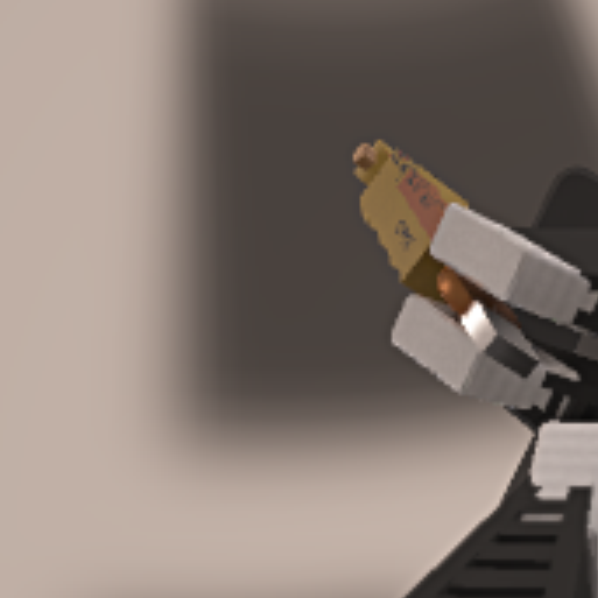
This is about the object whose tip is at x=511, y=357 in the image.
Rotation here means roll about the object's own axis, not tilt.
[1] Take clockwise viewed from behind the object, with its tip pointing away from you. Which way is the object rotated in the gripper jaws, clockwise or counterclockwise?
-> Counterclockwise
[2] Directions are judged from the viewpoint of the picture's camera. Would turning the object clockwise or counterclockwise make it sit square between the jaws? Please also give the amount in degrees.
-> Counterclockwise, 10°
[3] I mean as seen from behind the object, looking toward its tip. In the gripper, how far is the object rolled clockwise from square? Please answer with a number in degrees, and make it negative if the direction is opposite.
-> -10
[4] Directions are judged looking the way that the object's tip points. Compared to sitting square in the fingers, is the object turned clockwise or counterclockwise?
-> Counterclockwise
